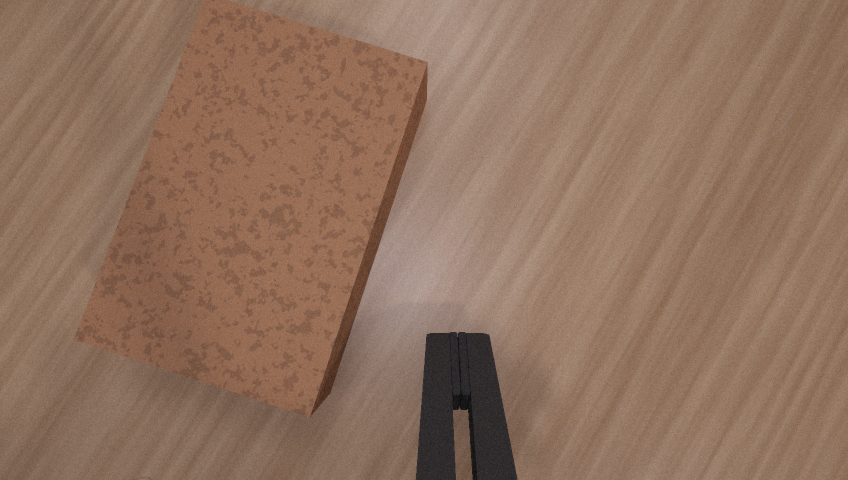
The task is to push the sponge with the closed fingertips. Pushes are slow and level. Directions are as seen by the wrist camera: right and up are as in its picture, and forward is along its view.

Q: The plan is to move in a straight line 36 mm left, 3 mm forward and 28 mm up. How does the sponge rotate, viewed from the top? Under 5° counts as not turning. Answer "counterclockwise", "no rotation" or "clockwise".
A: no rotation

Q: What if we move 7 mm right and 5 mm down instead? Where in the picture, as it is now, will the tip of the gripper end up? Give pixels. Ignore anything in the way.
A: [482, 359]

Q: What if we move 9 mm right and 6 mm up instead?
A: [487, 320]
